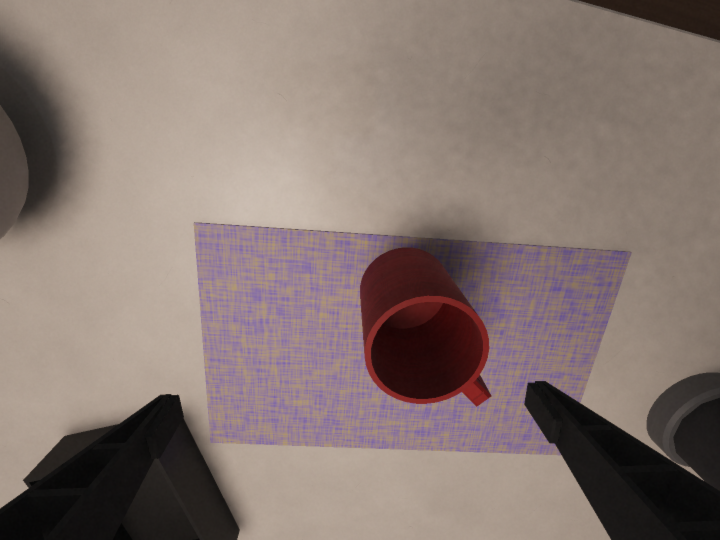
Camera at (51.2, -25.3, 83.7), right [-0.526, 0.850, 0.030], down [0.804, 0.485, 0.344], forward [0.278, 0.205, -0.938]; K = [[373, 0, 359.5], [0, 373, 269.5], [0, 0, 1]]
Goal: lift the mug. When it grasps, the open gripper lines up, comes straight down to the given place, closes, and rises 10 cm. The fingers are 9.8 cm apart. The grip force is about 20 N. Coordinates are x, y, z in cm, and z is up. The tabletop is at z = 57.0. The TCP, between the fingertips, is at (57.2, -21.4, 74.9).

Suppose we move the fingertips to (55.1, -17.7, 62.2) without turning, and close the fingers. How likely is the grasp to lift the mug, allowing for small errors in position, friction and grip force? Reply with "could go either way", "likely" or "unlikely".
unlikely

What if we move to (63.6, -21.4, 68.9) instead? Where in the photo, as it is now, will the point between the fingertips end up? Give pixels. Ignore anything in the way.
(284, 408)

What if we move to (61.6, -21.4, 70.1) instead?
(300, 397)

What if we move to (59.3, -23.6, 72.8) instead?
(267, 374)

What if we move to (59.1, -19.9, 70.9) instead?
(361, 383)

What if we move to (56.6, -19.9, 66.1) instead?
(383, 288)

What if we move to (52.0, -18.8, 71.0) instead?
(489, 255)
